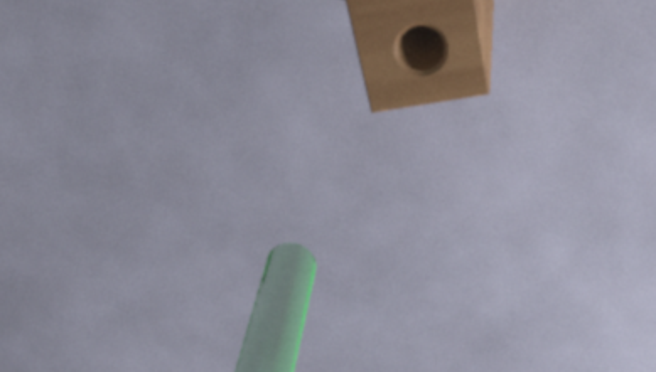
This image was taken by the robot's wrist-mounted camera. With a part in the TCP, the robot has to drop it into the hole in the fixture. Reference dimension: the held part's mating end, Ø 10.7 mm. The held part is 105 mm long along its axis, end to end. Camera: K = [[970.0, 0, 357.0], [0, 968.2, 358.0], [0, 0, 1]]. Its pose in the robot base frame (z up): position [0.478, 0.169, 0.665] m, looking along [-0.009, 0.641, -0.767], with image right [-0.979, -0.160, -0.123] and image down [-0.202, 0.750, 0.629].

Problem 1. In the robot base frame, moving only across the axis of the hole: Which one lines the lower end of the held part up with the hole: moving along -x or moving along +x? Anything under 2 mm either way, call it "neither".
-x

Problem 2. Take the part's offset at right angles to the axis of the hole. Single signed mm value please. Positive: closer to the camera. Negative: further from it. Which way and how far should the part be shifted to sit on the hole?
30.4

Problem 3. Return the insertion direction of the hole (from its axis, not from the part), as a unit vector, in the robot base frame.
[0.00, 0.00, -1.00]

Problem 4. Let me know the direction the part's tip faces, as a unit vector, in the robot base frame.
[0.04, 0.00, -1.00]

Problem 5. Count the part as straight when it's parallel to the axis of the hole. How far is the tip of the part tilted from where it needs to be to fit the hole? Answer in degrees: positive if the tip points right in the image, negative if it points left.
-2°

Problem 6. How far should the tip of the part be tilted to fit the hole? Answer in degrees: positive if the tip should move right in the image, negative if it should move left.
+2°

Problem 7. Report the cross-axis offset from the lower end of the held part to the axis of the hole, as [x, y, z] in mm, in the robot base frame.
[-18.3, -29.2, 0.0]

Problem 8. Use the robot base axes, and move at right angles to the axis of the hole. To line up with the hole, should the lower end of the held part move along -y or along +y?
-y

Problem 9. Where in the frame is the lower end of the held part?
(292, 261)

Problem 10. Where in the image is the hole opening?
(421, 49)

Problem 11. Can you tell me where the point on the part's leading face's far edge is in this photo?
(288, 278)

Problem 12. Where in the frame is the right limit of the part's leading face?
(313, 266)

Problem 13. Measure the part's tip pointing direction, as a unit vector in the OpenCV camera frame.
[0.09, -0.63, 0.77]

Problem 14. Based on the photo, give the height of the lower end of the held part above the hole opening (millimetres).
56.7

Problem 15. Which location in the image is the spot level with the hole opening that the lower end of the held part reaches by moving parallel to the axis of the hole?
(329, 142)

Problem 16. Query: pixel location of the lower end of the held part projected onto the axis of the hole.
(400, 160)
